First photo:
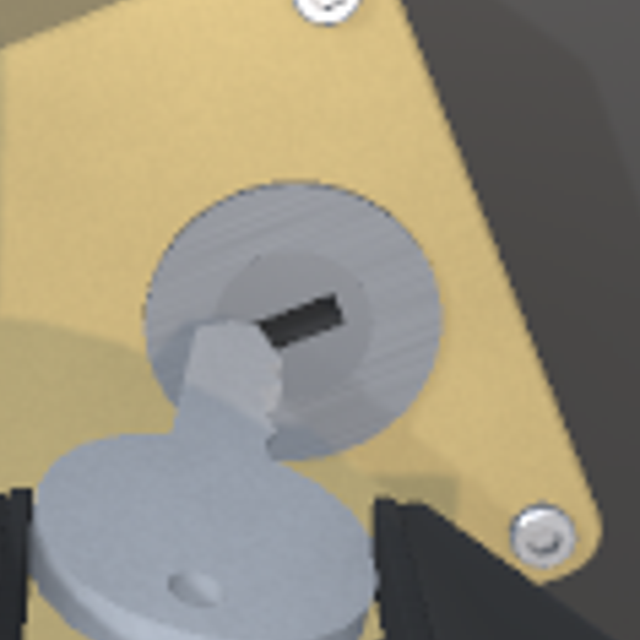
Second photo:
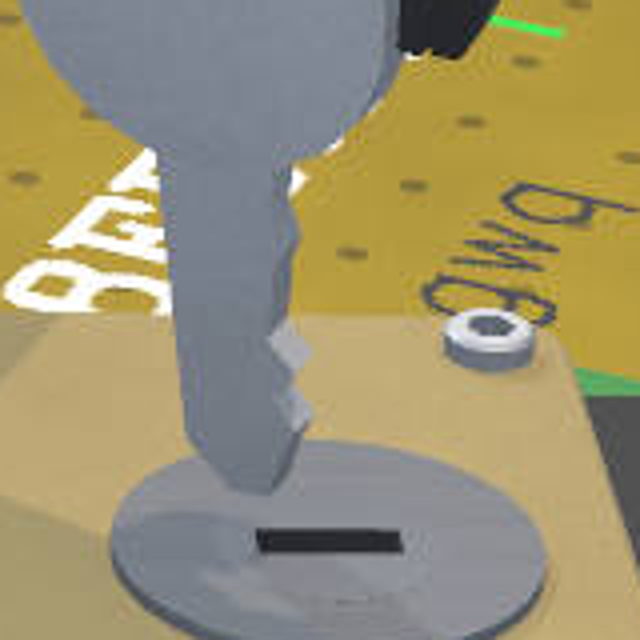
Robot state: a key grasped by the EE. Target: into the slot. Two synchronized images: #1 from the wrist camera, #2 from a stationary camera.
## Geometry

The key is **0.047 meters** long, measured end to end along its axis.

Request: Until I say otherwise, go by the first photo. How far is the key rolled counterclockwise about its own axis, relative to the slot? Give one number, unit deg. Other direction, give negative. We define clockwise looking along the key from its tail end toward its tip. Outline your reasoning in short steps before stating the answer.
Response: Across its tip, its midline runs from x=229, y=332 to x=256, y=339
Matched to the slot, that would run from x=229, y=340 to x=255, y=332
So it's rolled about 34° clockwise
=> -34

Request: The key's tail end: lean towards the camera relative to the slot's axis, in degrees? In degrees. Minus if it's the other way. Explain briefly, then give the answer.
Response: Tip at x=242, y=336
30 mm back along its center line: x=208, y=517
If it were straight, that would be at x=264, y=497
The difference has a component of 13.7 px farther from the camera
At about 12.36 px/mm, that's 13.7 / 12.36 = 1.1 mm
Its tail end leans asin(1.1 / 30) = 2° that way, so its tip points closer to the camera
=> -2

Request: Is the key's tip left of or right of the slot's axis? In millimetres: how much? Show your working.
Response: Tip at x=242, y=336, slot at x=293, y=325
Gap along the axis ≈ 2.9 mm
Pushed straight in, it lands at x=241, y=323
Its miss has a component of 50.9 px left
Scale that way ≈ 11.27 px/mm
Offset = 50.9 / 11.27 = 4.5 mm
=> left, 4.5 mm

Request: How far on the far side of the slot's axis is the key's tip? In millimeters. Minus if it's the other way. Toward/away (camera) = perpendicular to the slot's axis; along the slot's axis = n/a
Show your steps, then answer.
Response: The first photo: tip at x=242, y=336, slot at x=293, y=325
The second photo: tip at x=260, y=484, slot at x=329, y=542
Let g be the gap along the axis, d the offset away from the first photo's camera, and s the offset to the right in the first photo
s ≈ -4.5 mm
In the first photo it looks 0.1 mm out along the axis: 0.39 g + 0.92 d + 0.03 s = 0.1
In the second photo it looks 3.2 mm out along the axis: 0.87 g - 0.49 d - 0.03 s = 3.2
Solving: g = 3.0 mm, d = -1.0 mm
=> -1.0

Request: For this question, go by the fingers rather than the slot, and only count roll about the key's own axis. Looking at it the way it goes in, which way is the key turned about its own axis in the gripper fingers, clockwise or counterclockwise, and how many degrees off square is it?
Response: 11° clockwise

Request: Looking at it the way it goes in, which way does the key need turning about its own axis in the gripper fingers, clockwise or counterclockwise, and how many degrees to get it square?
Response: 11° counterclockwise

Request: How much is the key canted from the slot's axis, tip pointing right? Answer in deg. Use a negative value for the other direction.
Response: 8
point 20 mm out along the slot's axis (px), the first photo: x=312, y=423
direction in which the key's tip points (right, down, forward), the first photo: [0.15, -0.34, 0.93]
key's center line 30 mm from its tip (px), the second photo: x=214, y=33
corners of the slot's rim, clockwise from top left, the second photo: x=253, y=529, x=398, y=529, x=404, y=555, x=259, y=555
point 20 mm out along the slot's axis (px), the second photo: x=352, y=245
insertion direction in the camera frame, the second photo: [-0.09, 0.87, 0.48]
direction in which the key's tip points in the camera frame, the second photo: [0.06, 0.86, 0.51]
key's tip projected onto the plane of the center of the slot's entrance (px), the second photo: x=257, y=526
